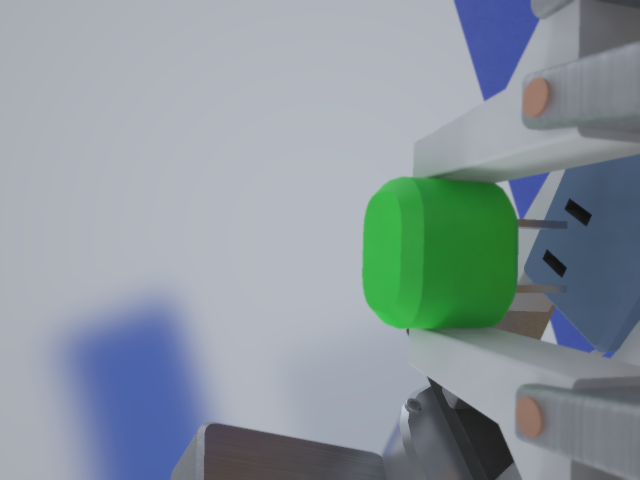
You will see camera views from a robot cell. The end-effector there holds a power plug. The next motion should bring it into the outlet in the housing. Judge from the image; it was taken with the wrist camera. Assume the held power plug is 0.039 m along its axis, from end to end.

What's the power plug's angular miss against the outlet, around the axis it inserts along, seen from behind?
32 degrees counterclockwise

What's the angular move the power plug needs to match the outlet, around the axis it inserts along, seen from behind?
32 degrees clockwise

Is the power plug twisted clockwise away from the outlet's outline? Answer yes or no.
No

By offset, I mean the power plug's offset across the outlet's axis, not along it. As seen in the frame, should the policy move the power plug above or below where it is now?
Above

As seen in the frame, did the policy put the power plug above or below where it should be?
Below

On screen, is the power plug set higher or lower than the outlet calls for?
lower

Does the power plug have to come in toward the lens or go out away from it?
out

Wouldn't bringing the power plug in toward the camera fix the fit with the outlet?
No
